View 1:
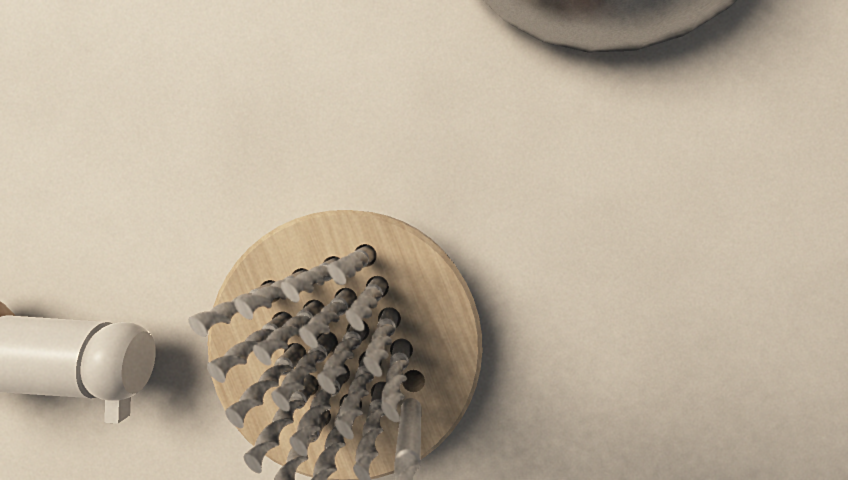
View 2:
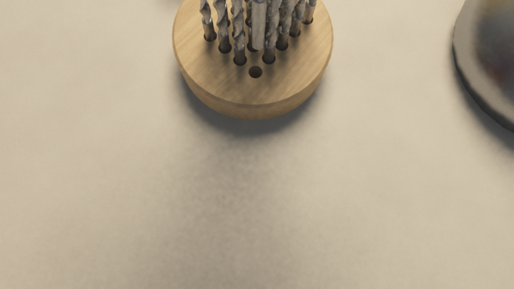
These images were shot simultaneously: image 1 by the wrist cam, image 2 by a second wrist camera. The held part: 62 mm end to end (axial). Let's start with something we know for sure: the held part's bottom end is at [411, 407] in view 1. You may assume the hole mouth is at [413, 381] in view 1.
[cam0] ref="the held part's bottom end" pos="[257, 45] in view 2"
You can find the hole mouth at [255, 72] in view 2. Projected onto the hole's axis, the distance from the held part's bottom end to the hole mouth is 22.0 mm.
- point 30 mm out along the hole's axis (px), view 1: [410, 423]
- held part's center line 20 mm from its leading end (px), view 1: [408, 444]
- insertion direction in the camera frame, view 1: [0.00, -0.05, 1.00]
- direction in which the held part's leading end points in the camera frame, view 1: [0.00, -0.05, 1.00]
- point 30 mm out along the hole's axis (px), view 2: [256, 34]
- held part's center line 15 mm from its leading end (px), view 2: [258, 21]
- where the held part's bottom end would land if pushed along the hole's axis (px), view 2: [256, 71]
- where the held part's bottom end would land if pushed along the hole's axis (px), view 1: [413, 378]

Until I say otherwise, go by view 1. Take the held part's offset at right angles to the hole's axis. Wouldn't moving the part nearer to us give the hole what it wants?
No

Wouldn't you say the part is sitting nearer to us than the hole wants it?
Yes

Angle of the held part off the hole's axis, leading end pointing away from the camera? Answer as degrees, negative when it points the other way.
0

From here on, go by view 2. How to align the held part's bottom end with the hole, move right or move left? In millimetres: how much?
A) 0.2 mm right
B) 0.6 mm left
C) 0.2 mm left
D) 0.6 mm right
B

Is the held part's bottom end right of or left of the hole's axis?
right

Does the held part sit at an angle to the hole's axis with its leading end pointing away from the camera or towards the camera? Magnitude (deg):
0°

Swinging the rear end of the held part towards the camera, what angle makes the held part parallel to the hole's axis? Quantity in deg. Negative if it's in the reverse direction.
0
